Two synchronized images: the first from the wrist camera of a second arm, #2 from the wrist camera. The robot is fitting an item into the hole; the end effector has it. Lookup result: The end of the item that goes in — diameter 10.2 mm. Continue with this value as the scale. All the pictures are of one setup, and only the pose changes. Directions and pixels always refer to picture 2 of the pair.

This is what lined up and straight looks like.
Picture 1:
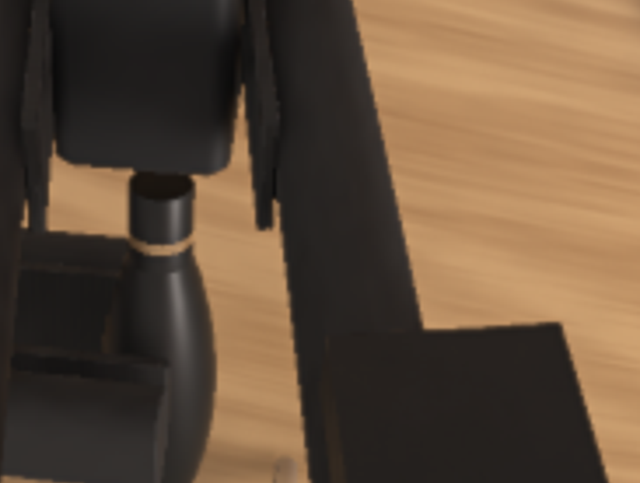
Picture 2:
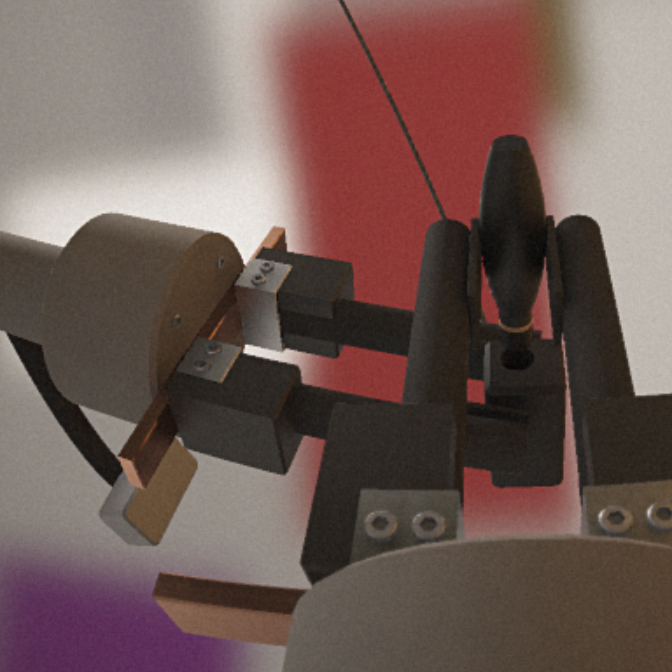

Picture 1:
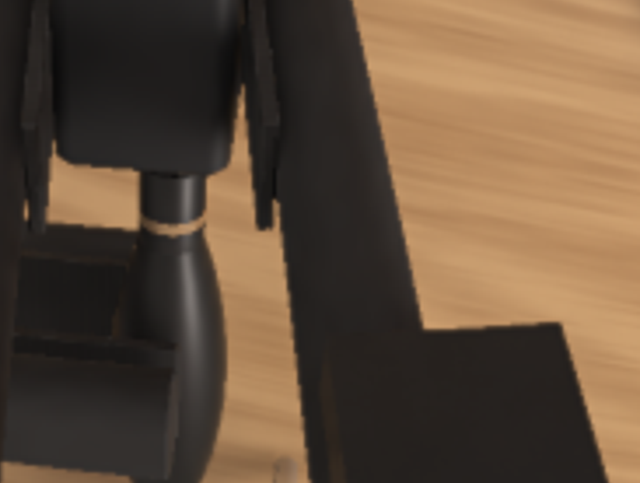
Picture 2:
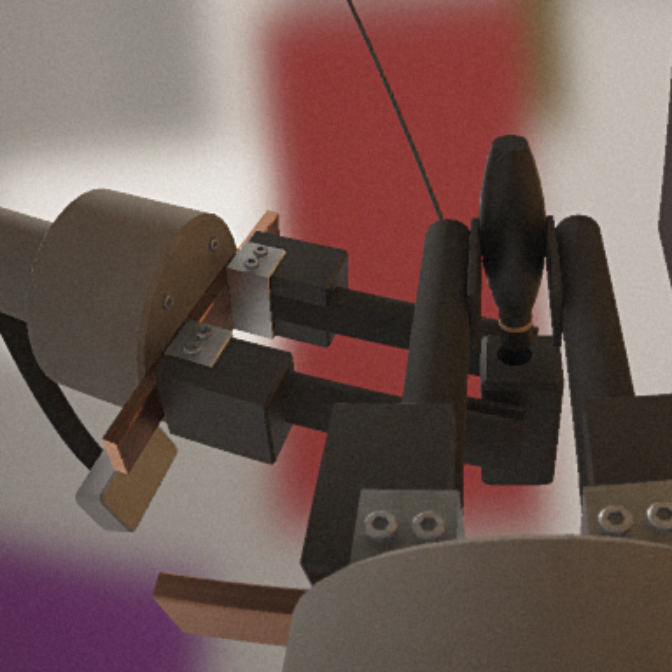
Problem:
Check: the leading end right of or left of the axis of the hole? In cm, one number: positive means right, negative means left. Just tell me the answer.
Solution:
0.05
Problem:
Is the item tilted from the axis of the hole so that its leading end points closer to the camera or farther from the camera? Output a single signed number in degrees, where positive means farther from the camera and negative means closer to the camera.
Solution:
0
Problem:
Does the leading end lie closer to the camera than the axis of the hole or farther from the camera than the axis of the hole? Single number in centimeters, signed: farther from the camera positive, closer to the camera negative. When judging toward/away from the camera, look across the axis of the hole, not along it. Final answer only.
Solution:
0.17
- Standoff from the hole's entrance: 0.41 cm

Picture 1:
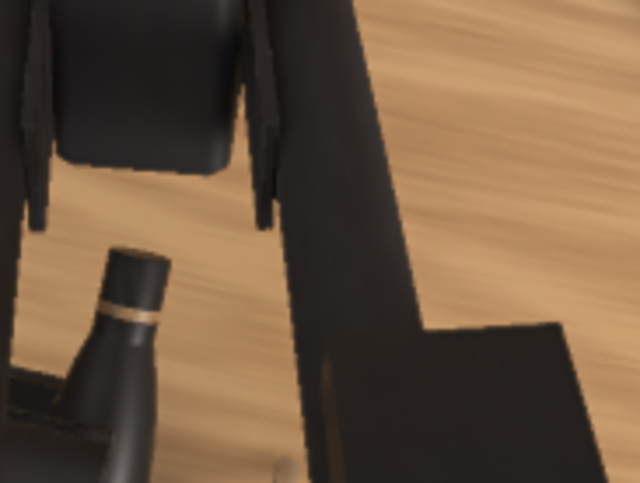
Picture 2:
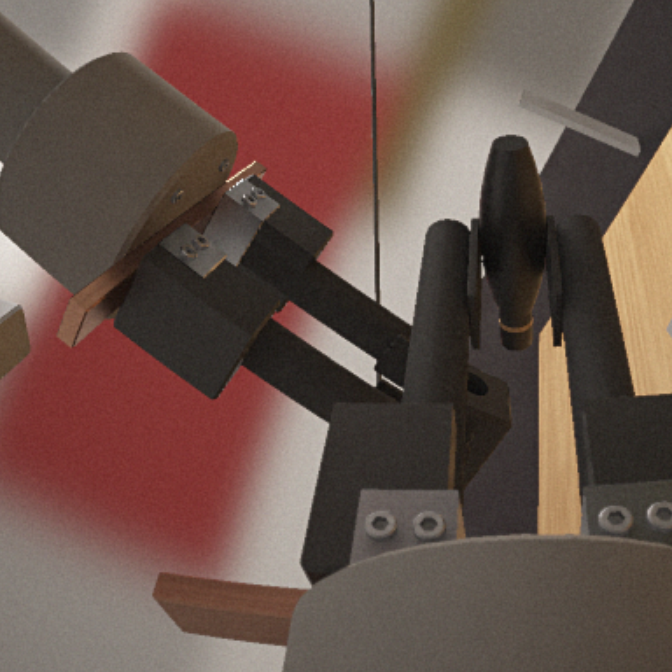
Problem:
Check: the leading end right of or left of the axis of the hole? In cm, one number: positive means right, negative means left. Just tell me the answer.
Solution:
0.38
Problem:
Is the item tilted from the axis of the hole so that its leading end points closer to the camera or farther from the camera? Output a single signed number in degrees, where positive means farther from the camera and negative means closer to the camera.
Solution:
21
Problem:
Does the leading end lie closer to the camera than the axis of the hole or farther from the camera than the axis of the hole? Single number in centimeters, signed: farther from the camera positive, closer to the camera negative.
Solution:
-0.22
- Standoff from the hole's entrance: 2.37 cm

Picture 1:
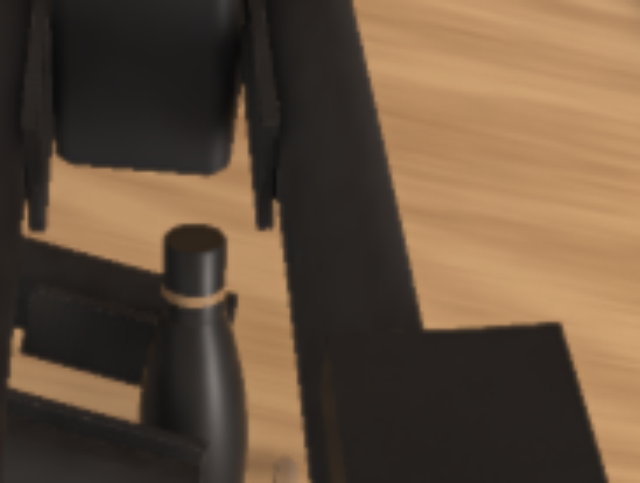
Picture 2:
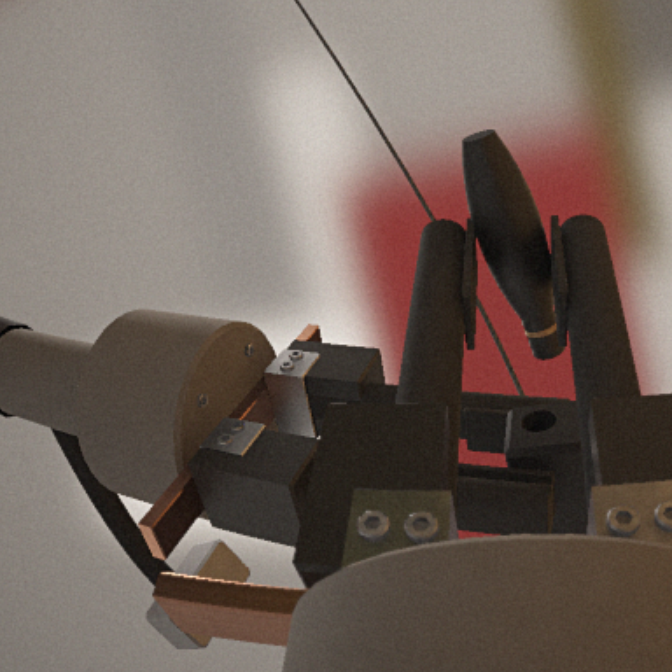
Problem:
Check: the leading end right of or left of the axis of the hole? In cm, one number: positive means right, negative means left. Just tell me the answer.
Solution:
0.70
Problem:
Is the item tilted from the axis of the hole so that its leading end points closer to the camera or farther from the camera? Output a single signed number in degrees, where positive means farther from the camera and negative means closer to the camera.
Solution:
-2
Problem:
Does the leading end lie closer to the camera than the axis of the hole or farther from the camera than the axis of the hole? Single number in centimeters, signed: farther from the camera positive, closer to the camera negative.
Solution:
0.40
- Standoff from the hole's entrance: 2.26 cm
